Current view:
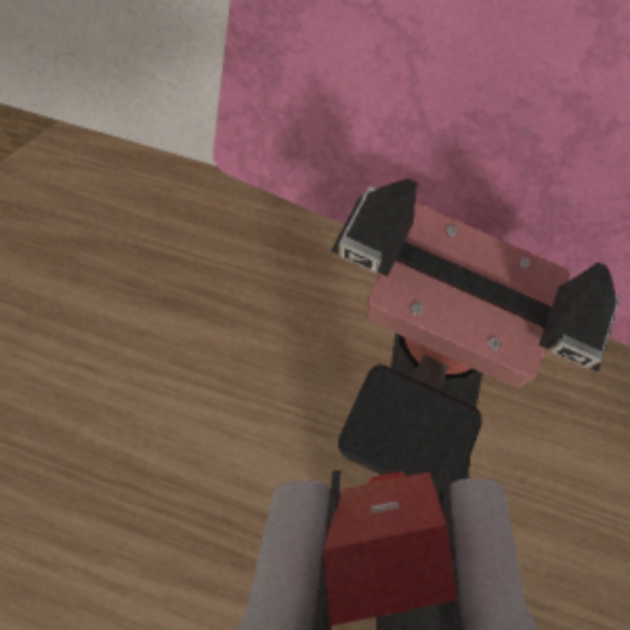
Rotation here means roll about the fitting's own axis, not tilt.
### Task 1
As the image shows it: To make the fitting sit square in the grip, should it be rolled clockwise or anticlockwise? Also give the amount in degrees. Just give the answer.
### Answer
9° clockwise
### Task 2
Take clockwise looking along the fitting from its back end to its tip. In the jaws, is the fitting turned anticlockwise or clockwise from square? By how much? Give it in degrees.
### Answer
9° anticlockwise
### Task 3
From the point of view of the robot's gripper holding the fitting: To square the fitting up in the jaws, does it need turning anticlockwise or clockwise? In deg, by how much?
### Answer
9° clockwise
